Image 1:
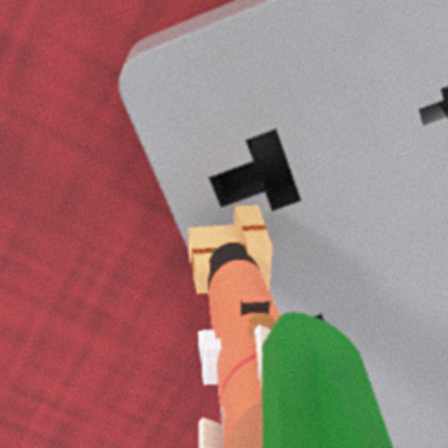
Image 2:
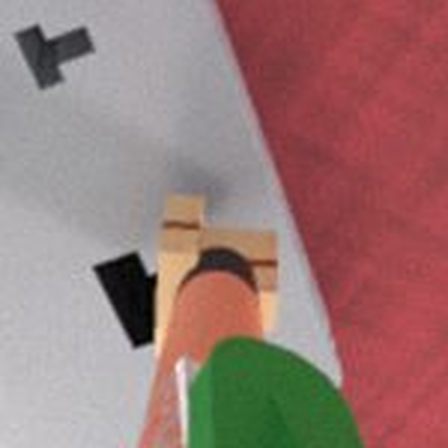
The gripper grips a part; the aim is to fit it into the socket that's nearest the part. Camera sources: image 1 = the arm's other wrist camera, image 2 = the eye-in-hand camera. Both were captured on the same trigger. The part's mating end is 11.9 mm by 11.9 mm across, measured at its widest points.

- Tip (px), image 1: (222, 235)
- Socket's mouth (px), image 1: (251, 179)
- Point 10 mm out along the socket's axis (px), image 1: (253, 201)
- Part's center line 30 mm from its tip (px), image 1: (251, 345)
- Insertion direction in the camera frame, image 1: [0.01, -0.54, 0.84]
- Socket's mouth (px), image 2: (168, 290)
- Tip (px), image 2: (220, 244)
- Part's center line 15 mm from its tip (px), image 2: (215, 317)
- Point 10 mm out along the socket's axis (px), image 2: (176, 348)
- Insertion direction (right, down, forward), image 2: [-0.05, -0.70, 0.71]
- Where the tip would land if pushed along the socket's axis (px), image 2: (216, 225)
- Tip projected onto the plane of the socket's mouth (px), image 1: (222, 227)
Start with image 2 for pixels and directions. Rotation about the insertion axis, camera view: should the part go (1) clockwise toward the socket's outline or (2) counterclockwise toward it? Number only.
2
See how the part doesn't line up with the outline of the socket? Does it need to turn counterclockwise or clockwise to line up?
counterclockwise
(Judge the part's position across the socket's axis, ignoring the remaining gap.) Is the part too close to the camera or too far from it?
Too close
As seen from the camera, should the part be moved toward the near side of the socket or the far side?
far
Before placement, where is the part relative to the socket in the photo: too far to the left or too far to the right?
It's too far to the right.
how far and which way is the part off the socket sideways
6 mm right
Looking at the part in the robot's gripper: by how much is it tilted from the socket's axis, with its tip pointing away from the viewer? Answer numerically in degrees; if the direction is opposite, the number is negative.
10
